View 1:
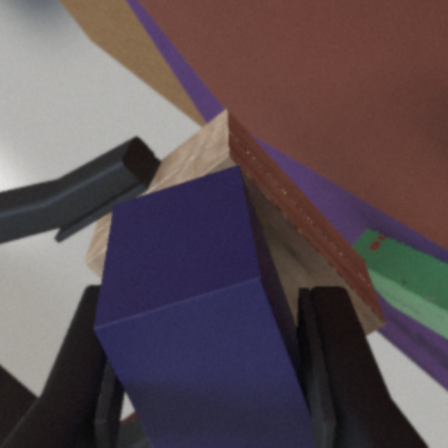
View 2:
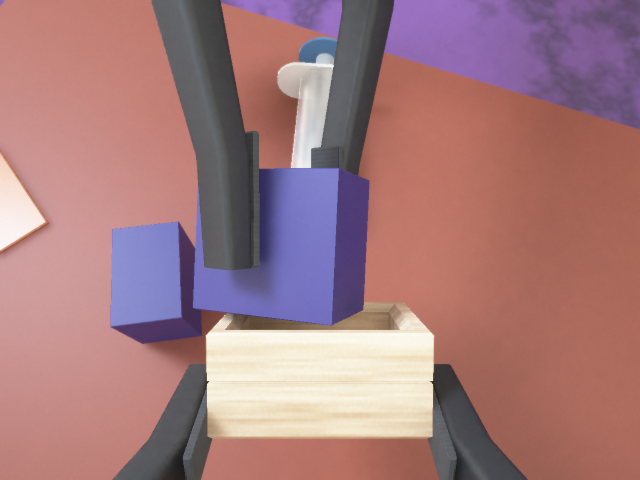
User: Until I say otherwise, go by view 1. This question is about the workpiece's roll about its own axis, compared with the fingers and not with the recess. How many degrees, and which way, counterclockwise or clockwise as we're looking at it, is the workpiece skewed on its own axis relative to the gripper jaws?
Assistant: 18 degrees counterclockwise
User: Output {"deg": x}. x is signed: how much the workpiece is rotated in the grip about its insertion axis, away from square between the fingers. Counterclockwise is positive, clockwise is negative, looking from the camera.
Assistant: {"deg": 18}
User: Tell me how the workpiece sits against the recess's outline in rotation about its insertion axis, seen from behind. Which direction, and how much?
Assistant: Clockwise, 22 degrees
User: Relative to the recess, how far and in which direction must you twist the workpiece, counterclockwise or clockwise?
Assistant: Twist it 22° counterclockwise.
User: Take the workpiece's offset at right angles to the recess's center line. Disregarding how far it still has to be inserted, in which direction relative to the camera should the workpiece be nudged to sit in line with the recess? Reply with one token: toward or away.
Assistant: away
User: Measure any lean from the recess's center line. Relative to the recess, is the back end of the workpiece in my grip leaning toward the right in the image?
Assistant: Yes
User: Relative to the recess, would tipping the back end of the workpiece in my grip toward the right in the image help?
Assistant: No
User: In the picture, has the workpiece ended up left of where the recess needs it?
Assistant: Yes
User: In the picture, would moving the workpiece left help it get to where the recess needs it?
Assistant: No
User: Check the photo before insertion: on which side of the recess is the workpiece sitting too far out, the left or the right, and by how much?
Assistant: The left, 6 mm
